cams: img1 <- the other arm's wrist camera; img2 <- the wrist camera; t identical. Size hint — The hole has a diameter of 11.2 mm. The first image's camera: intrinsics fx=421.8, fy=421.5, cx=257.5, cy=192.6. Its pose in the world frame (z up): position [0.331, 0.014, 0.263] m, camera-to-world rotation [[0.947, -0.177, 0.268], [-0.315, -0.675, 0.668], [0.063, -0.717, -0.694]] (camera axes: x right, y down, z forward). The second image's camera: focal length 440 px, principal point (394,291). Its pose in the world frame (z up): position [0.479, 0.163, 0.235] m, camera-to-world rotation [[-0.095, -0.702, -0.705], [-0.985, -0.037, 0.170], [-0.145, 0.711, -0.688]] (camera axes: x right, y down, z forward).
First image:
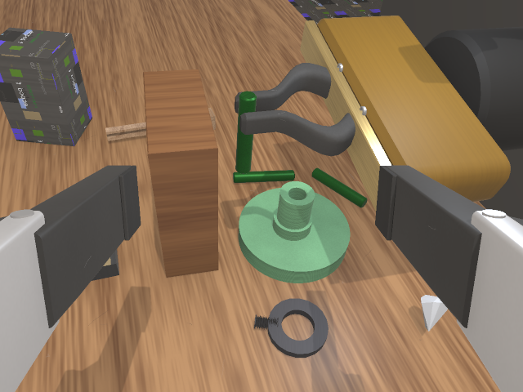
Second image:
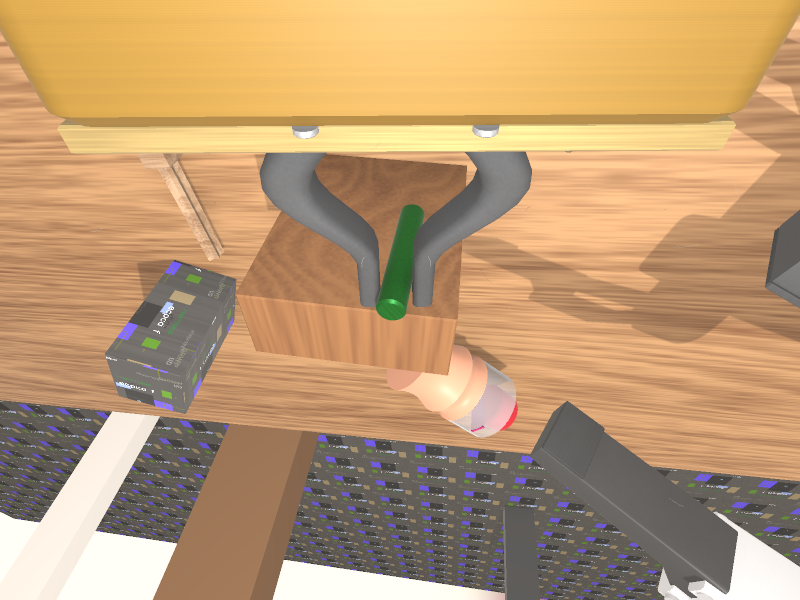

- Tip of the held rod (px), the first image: (243,169)
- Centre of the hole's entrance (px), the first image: (297,192)
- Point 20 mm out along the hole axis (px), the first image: (301,168)
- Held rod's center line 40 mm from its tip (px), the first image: (247,108)
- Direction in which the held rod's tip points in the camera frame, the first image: [-0.07, 0.73, 0.68]
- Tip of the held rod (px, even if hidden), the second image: (412,213)
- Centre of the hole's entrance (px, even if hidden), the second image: (426,86)
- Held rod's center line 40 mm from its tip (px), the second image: (394,293)
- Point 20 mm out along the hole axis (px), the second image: (420,112)
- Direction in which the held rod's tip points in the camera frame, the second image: [0.16, -0.70, 0.70]
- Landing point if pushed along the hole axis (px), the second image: (419,178)
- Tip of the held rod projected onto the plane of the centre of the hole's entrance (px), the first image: (241,198)
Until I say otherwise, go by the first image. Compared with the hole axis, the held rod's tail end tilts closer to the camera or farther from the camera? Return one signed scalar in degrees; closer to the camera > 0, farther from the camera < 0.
-1
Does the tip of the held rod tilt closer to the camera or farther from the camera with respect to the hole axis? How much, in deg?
Closer, 1°
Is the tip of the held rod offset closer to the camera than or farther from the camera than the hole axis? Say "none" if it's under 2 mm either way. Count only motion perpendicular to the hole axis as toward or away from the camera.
Closer
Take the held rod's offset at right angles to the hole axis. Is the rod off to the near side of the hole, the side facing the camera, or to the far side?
near
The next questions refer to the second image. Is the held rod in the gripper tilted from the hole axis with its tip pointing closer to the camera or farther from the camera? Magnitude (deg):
Farther, 1°
